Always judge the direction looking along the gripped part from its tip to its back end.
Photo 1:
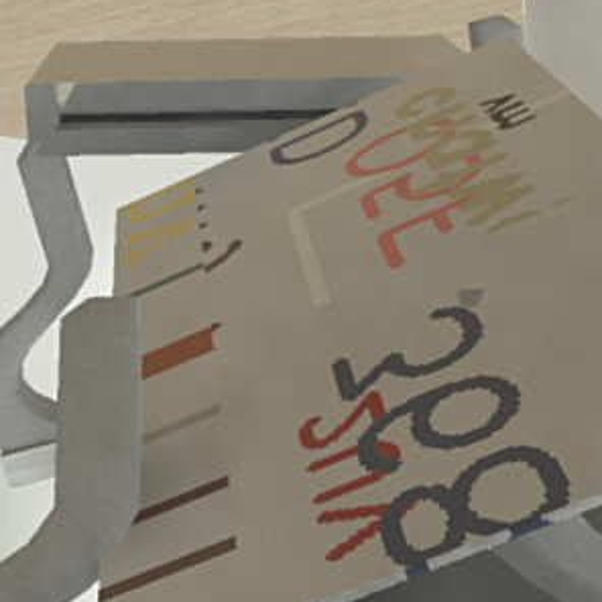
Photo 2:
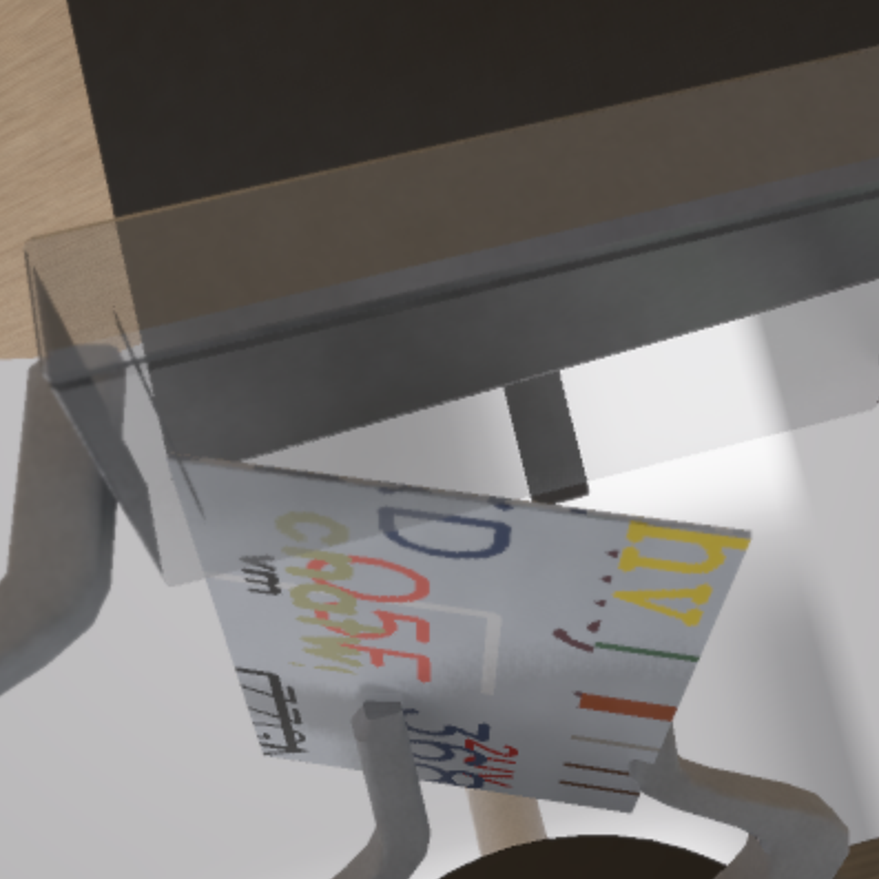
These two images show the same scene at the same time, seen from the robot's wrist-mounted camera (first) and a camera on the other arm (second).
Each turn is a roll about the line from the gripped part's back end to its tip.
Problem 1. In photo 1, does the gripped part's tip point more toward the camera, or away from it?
Away
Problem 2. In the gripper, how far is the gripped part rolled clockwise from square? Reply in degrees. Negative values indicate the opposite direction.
23
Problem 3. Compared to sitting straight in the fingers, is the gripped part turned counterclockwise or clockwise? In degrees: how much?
Clockwise, 23°
